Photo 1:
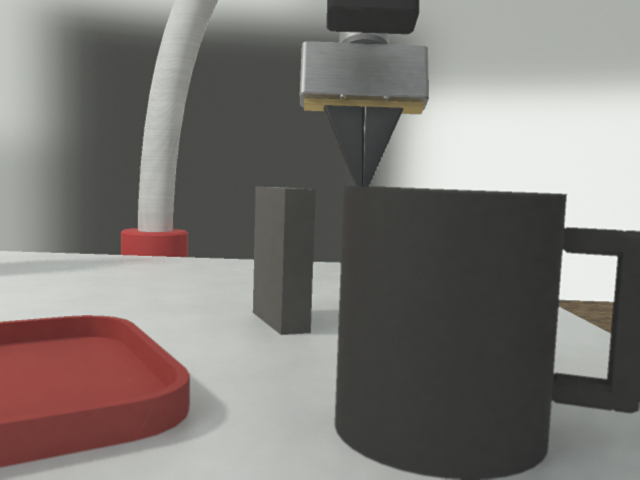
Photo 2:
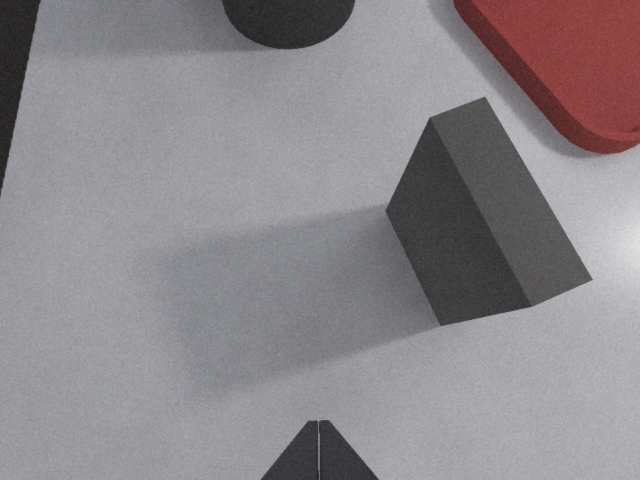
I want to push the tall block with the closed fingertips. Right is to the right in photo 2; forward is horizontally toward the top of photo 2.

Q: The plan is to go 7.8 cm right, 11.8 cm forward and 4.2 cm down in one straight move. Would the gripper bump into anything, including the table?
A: Yes.
